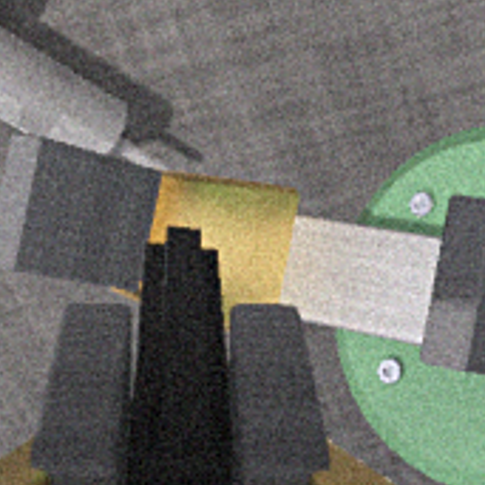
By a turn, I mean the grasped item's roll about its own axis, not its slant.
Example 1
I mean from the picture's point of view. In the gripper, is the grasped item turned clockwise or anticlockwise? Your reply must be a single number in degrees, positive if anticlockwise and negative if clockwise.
-6
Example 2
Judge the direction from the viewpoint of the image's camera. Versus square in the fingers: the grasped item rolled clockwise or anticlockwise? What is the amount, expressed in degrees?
clockwise, 6 degrees
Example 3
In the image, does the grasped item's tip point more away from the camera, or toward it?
away
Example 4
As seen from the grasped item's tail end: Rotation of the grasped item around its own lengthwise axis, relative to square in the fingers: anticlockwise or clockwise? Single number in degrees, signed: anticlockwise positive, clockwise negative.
-6
